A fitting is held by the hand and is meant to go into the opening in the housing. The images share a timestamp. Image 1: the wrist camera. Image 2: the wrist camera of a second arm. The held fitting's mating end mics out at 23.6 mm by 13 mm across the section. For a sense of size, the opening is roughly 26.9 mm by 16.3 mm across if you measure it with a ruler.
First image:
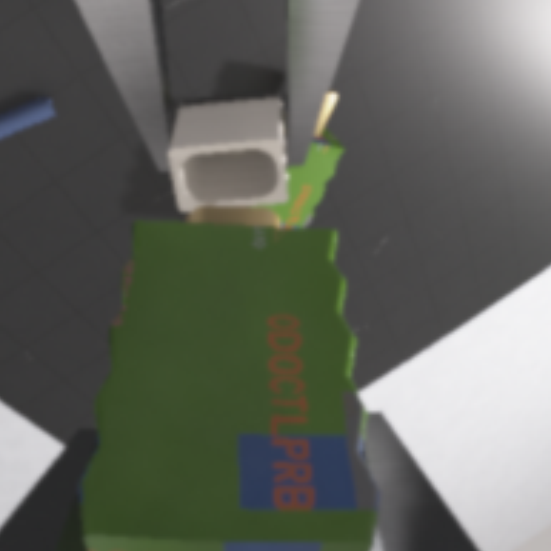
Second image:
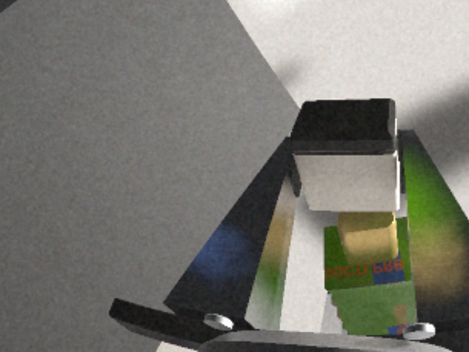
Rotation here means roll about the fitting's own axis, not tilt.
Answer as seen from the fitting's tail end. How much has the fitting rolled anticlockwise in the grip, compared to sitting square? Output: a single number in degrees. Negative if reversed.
-9
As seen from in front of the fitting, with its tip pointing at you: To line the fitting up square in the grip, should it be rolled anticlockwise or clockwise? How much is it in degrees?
9 degrees clockwise
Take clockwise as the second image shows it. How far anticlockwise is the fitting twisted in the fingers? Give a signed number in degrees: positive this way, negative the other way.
9
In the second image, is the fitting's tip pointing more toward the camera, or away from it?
Toward
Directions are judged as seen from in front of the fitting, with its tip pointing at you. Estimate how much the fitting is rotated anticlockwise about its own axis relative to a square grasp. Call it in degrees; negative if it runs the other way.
9
